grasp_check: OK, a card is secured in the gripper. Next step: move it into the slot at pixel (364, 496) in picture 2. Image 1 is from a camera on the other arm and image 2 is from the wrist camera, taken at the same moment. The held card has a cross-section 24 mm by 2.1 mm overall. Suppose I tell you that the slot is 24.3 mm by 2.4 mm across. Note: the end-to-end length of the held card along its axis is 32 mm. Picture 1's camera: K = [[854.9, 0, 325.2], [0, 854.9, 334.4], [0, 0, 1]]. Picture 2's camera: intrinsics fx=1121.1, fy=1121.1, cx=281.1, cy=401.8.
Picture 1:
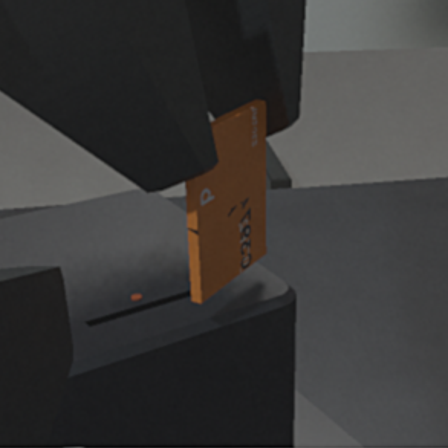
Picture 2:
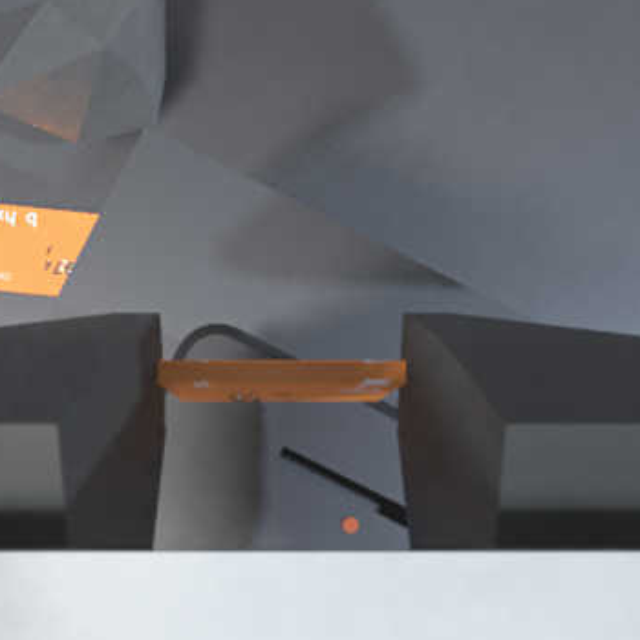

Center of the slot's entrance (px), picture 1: [145, 306]
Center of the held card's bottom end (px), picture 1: [231, 276]
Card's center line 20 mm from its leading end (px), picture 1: [228, 180]
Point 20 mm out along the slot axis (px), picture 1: [137, 212]
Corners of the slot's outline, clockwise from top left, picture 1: [84, 321], [197, 287], [203, 292], [89, 327]
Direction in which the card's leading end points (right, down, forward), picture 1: [-0.03, 0.85, 0.53]
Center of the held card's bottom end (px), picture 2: [279, 393]
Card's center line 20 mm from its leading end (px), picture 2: [281, 380]
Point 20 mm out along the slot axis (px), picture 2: [379, 501]
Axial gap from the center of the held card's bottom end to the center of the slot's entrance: 5 mm
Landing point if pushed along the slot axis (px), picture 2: [279, 395]
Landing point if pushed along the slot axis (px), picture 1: [231, 299]
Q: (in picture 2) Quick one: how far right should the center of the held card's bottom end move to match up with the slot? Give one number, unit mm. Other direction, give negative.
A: 11
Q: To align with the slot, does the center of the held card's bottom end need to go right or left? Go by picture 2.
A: Right
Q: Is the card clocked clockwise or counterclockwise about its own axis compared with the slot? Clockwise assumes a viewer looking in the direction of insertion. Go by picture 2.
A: Counterclockwise
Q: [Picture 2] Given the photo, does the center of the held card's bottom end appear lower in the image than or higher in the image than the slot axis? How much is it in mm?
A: 13 mm higher
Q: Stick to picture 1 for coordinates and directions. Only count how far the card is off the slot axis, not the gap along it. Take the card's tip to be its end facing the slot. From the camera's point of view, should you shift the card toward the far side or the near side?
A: The near side
